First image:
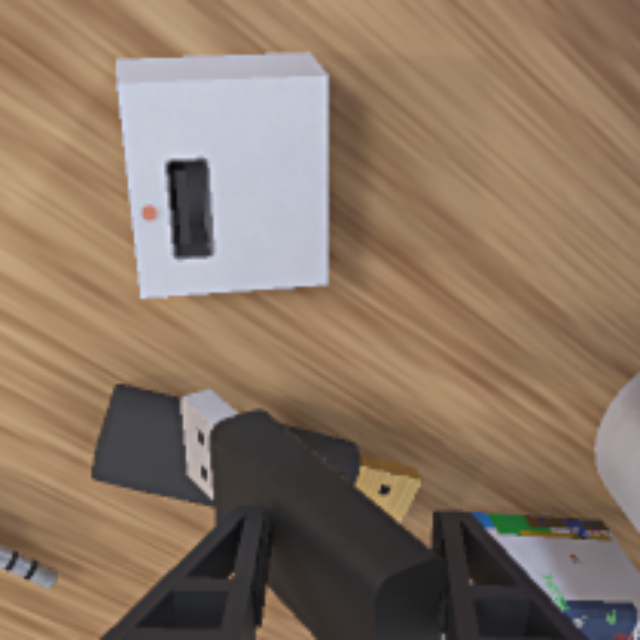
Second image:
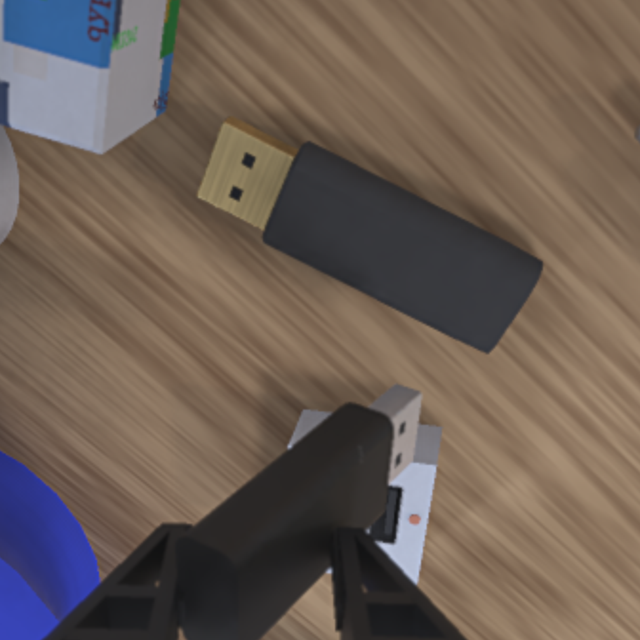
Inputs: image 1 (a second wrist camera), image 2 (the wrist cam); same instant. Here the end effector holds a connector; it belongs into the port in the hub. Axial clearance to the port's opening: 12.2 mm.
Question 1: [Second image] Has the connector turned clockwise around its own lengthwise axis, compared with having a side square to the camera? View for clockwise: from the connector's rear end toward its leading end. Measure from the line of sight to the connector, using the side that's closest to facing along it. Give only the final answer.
No
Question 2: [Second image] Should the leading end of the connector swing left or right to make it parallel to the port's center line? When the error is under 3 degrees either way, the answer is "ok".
Left
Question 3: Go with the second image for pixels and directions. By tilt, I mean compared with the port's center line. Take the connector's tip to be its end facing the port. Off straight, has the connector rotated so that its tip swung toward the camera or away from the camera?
Toward the camera
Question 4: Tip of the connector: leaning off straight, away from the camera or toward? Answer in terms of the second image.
Toward
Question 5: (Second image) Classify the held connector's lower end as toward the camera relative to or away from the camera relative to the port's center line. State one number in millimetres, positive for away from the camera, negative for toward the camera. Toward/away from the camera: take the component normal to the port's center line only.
-26
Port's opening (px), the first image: (190, 210)
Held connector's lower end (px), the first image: (198, 432)
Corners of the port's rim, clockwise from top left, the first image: (167, 162), (206, 160), (212, 255), (175, 257)
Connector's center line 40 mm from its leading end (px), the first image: (365, 591)
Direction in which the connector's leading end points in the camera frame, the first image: [-0.53, -0.48, 0.70]
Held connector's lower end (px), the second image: (404, 422)
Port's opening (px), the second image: (385, 514)
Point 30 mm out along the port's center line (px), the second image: (360, 627)
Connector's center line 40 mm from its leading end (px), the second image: (248, 566)
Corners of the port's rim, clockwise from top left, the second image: (374, 483), (402, 487), (394, 544), (368, 539)
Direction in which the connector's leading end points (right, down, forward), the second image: [0.59, -0.51, 0.63]
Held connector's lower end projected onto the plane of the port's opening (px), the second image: (412, 385)
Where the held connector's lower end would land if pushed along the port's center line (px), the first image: (191, 388)
